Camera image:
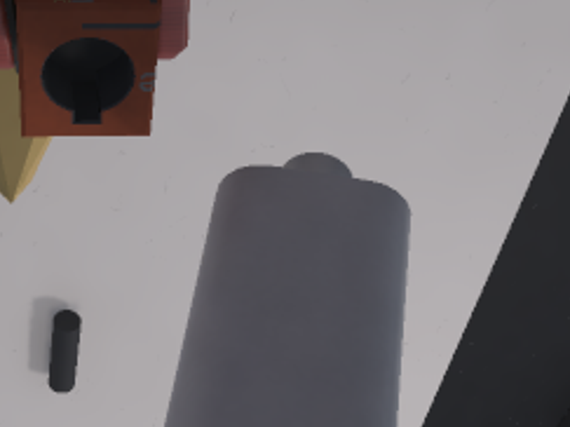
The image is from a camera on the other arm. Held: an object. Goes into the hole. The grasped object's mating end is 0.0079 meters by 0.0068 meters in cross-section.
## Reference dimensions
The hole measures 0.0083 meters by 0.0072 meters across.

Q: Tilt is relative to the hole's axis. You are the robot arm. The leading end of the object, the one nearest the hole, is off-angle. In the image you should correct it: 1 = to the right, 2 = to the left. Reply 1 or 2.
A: 2
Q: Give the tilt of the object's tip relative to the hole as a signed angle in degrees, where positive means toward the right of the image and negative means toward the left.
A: +16°
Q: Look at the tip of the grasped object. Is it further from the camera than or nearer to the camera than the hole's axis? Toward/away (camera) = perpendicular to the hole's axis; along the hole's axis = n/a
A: further
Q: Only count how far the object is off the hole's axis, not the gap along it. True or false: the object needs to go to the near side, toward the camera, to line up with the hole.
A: True
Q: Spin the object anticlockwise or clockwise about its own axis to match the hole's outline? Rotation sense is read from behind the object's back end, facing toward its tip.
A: clockwise
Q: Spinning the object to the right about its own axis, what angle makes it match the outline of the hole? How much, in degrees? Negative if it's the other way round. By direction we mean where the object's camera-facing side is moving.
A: 3
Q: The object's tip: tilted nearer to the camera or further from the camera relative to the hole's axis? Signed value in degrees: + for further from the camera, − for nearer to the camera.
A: 4
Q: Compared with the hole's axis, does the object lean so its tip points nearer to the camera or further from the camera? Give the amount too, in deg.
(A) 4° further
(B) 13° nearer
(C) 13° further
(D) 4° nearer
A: A
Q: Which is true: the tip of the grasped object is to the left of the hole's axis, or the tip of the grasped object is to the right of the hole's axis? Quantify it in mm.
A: 17 mm right
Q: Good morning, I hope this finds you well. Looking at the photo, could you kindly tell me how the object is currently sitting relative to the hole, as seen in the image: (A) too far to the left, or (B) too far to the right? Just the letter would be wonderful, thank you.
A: B
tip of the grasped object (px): [315, 180]
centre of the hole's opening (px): [88, 77]
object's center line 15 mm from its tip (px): [297, 307]
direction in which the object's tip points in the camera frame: [0.18, -0.79, 0.59]
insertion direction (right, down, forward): [-0.10, -0.81, 0.58]
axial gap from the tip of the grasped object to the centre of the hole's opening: 1 mm
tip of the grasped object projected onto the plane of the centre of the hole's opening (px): [313, 171]
